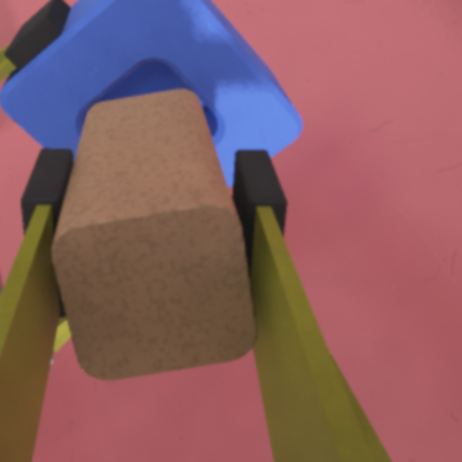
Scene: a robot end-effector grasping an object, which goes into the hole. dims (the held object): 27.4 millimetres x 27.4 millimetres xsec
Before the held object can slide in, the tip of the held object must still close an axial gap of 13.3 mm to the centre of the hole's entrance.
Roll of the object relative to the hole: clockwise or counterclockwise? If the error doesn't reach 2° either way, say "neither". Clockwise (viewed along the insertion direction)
clockwise

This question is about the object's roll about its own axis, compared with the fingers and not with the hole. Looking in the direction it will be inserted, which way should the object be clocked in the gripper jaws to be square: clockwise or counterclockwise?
Clockwise

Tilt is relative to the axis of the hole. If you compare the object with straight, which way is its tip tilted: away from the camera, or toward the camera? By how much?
Away from the camera, 6 degrees

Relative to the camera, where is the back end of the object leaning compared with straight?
Toward the camera

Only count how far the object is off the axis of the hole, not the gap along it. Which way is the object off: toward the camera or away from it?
Toward the camera, 2.0 mm.

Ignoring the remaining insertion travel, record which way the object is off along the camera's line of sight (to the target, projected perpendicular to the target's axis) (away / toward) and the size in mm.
Toward, 2.0 mm

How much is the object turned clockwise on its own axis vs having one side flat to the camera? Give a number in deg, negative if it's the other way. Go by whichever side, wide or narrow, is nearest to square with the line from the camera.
-7

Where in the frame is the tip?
(149, 148)

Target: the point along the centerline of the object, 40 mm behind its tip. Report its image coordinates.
(155, 263)

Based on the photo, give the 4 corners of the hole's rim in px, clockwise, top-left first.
(72, 123), (156, 54), (227, 130), (145, 191)

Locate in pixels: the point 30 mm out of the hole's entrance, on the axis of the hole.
(154, 200)

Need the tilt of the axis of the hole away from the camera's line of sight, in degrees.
30°

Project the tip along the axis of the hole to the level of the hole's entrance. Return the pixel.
(148, 120)

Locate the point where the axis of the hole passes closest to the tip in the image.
(152, 155)
